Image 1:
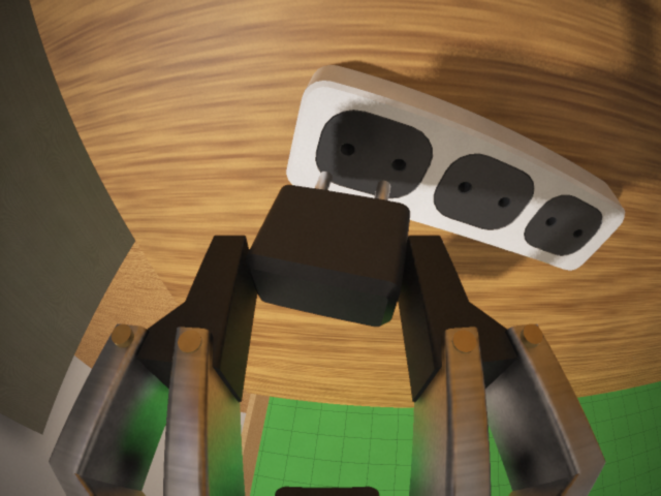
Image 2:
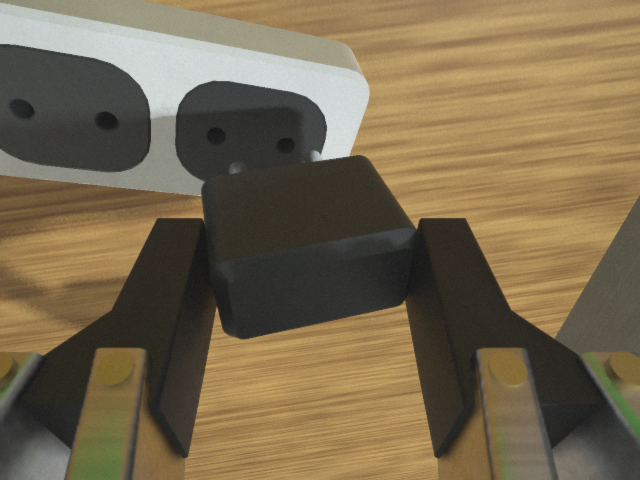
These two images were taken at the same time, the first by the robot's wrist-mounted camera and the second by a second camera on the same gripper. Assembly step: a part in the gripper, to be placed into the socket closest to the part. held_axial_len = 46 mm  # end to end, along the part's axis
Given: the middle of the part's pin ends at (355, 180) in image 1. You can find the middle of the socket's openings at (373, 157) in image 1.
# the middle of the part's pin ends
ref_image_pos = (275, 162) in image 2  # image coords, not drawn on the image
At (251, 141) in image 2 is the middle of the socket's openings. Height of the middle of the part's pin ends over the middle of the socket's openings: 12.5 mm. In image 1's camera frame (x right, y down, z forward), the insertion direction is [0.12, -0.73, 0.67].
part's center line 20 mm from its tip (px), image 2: (292, 209)
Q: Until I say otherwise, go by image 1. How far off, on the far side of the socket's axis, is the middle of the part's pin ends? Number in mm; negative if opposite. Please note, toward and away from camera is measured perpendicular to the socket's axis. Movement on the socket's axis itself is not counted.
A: 1.3
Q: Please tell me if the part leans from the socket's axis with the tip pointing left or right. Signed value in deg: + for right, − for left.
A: 7
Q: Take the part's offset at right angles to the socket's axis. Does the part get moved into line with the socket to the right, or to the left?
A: right
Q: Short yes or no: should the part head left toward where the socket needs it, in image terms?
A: No
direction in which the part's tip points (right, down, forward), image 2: [-0.25, -0.63, 0.73]
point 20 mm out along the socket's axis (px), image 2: (253, 187)
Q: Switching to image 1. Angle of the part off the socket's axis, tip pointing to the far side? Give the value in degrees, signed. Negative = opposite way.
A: -4
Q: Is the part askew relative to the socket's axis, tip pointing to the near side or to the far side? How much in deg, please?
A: 4° to the near side
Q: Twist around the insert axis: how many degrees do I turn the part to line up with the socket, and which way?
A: 14°, clockwise
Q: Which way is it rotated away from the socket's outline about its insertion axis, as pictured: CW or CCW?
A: CCW
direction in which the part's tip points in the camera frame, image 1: [0.25, -0.75, 0.61]
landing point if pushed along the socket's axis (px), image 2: (272, 135)
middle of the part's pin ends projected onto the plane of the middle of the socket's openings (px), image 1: (357, 159)
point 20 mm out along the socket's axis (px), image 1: (372, 192)
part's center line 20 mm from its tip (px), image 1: (341, 223)
